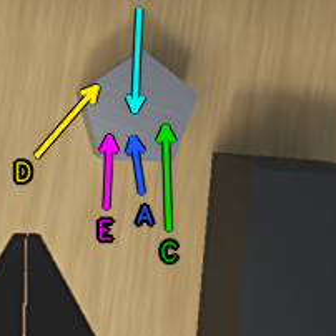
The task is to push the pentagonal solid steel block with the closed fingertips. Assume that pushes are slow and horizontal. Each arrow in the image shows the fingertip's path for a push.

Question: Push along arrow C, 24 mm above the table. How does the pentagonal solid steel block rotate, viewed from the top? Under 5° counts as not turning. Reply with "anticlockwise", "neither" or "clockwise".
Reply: anticlockwise
